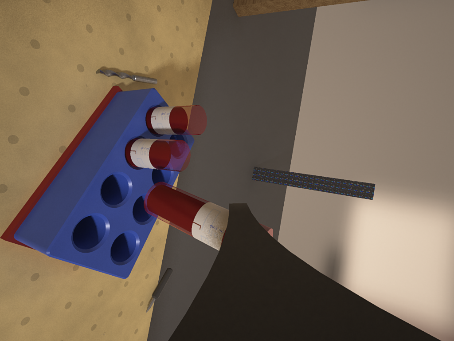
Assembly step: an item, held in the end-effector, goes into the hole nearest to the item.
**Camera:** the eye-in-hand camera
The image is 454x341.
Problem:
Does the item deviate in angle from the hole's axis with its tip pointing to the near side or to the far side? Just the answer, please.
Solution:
near side

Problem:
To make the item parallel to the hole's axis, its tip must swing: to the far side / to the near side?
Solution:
far side

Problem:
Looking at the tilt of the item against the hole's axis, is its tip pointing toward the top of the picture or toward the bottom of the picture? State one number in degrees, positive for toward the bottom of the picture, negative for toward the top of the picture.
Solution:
-11

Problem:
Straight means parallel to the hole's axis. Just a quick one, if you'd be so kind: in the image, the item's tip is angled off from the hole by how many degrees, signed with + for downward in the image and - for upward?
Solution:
-11°
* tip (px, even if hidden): (156, 197)
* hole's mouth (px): (117, 189)
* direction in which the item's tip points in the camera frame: [-0.84, -0.29, 0.45]
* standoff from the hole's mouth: 42.6 mm
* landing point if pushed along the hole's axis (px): (117, 189)
